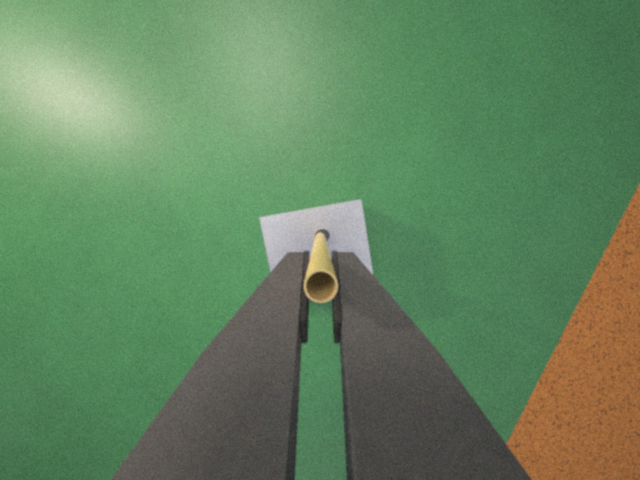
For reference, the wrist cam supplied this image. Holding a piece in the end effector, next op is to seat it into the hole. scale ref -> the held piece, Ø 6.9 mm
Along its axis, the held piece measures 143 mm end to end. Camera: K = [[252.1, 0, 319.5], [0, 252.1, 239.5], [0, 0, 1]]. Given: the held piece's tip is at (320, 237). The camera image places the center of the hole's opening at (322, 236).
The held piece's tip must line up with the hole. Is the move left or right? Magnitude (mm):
Right, 2 mm

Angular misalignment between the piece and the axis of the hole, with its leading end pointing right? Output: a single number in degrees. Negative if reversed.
0

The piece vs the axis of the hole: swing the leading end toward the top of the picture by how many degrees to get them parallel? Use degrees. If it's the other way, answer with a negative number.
2

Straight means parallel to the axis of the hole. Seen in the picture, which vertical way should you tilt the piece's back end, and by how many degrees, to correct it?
Down, 2°

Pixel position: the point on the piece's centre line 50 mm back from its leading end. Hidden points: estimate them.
(320, 243)

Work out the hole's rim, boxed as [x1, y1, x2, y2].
[315, 228, 329, 243]

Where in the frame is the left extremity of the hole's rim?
(315, 236)

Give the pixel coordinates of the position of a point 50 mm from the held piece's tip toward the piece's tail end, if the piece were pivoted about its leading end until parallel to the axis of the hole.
(320, 245)

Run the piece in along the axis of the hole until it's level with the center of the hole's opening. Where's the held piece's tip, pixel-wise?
(320, 235)
